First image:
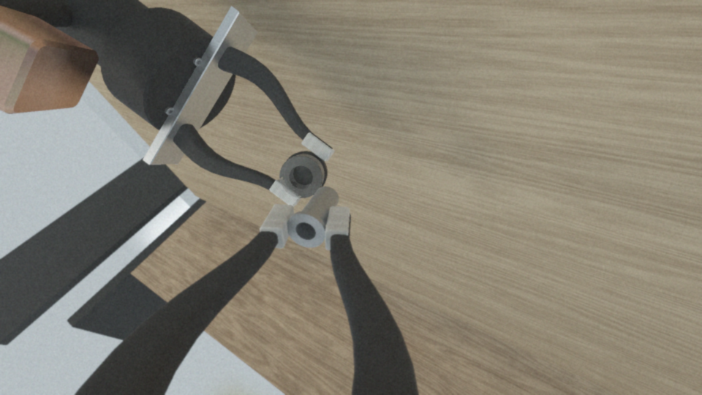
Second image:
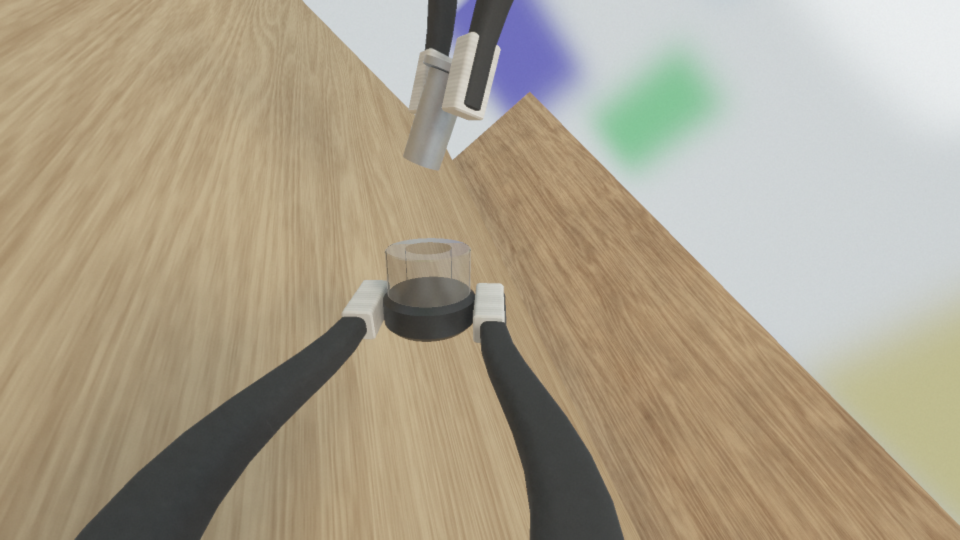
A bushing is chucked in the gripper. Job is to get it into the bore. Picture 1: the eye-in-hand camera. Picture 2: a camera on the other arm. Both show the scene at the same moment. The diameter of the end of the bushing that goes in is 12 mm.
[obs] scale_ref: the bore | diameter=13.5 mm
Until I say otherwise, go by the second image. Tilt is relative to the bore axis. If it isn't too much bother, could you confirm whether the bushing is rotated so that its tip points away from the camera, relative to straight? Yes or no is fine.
Yes
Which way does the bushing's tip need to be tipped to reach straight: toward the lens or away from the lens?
Toward the lens, by 7°.
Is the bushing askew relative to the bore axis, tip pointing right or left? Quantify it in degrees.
Left, 20°
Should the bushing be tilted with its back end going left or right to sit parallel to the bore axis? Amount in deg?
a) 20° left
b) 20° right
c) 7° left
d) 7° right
a
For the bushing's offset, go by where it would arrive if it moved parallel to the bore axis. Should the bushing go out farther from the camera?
No
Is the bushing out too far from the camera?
Yes
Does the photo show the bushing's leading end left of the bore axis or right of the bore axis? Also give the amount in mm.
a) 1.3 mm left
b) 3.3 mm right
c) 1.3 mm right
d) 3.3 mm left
a
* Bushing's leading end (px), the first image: (327, 197)
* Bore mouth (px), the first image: (301, 177)
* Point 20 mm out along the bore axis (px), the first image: (294, 183)
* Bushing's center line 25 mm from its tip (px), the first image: (308, 226)
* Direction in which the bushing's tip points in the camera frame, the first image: [0.21, -0.46, 0.86]
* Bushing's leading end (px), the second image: (421, 162)
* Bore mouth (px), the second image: (428, 247)
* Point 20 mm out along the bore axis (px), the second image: (426, 177)
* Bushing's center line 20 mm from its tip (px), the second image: (442, 98)
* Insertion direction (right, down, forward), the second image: [-0.02, 0.95, 0.31]
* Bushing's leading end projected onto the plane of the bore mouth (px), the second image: (423, 234)
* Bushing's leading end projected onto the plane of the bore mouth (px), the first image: (329, 188)
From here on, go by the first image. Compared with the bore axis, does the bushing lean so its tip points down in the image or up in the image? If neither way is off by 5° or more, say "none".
Up
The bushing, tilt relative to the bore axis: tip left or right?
Right
